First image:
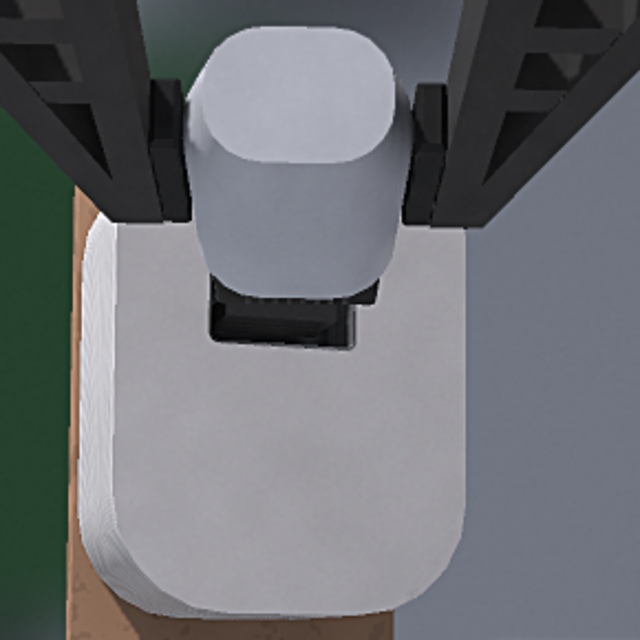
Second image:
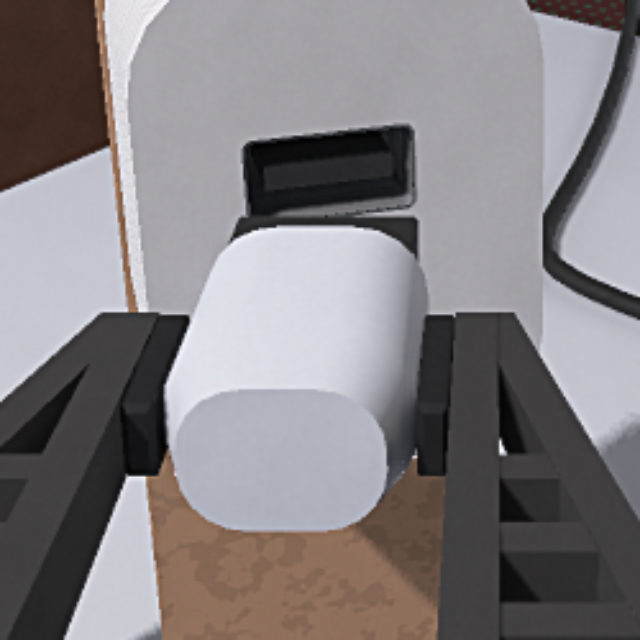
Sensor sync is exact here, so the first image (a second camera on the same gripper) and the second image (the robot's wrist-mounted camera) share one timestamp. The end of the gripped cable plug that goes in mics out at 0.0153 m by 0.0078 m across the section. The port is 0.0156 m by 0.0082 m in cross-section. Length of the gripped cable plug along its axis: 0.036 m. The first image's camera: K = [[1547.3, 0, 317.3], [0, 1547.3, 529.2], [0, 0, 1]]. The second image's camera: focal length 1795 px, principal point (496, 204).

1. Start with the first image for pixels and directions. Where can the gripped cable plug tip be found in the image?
(296, 265)

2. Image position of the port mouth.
(283, 305)

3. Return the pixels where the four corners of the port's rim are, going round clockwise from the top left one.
(212, 262), (353, 273), (353, 348), (211, 339)

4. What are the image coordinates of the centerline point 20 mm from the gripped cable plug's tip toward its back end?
(297, 183)

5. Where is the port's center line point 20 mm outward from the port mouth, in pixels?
(340, 260)

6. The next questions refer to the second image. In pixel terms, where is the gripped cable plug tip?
(329, 258)

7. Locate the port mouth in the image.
(330, 175)

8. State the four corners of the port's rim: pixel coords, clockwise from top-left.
(244, 144), (411, 125), (413, 204), (250, 225)

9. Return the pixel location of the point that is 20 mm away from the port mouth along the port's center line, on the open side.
(376, 269)

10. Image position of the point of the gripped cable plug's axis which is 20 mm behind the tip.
(305, 357)

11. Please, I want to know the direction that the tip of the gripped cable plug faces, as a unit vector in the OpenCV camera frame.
[0.00, -0.34, 0.94]

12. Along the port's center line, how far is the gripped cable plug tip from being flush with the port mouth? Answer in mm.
16.8 mm

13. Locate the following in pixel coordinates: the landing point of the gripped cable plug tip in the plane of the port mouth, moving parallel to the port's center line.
(294, 179)

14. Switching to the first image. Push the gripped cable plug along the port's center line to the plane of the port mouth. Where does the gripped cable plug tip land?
(252, 303)

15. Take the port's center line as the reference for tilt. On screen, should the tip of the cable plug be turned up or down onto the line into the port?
up

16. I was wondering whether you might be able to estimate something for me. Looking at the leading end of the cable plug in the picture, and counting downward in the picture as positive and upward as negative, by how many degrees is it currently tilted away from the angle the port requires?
+5°

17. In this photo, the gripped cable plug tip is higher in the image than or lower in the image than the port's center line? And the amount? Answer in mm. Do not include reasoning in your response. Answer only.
0.0 mm

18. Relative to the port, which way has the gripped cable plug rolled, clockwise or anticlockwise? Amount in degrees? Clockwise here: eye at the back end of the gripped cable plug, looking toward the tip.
1 deg clockwise

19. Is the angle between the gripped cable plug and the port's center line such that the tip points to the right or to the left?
Right

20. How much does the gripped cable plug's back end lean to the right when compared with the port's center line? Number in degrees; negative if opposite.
-16
